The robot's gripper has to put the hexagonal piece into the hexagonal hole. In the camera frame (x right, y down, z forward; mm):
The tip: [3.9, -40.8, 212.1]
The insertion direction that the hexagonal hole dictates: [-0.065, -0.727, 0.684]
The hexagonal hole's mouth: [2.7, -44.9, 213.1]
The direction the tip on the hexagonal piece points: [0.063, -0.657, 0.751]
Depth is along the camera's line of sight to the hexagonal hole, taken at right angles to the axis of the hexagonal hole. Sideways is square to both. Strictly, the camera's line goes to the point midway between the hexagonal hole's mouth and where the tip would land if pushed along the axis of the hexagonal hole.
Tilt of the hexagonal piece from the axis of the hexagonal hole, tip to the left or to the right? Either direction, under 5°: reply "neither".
right
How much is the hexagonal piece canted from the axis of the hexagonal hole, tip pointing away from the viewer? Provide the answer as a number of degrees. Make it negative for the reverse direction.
6.4
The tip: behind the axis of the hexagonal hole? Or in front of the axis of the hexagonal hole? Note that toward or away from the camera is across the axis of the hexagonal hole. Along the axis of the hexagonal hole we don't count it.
behind
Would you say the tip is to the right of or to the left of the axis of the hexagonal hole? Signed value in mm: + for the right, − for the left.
0.7
